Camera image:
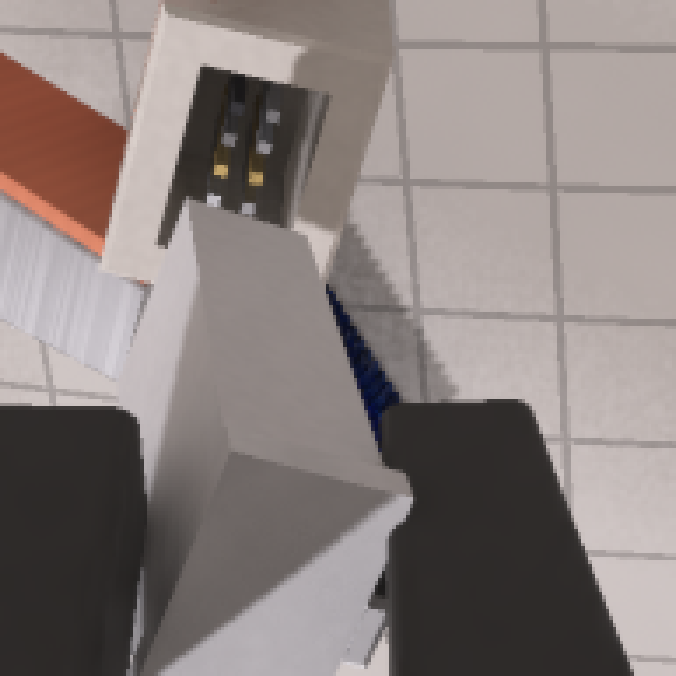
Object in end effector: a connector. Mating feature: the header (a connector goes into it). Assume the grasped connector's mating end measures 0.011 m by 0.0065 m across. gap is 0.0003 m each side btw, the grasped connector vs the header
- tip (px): (210, 307)
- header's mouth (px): (241, 172)
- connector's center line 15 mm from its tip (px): (233, 440)
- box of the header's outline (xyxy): [155, 63, 331, 273]
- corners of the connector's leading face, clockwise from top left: (186, 195), (306, 232), (234, 414), (117, 380)
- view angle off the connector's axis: 24°
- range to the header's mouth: 9.9 cm
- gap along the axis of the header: 8 mm
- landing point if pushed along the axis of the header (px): (218, 234)
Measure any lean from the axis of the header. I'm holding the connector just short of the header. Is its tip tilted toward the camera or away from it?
Away from the camera.
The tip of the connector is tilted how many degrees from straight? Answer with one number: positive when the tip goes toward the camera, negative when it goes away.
-10°
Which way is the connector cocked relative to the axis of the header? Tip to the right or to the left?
left
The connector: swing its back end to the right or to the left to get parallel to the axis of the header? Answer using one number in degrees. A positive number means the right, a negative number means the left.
-6
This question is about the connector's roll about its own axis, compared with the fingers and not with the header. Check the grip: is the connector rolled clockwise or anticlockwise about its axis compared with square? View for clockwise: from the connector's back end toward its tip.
clockwise
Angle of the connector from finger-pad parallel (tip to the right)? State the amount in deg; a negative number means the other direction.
-7
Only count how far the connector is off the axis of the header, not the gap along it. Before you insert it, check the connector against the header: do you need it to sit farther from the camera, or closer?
Closer
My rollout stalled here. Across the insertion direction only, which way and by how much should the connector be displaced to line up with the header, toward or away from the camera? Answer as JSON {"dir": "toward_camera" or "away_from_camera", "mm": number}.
{"dir": "toward_camera", "mm": 4}
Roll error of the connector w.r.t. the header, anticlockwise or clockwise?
clockwise
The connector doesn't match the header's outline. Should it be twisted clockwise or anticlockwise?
anticlockwise
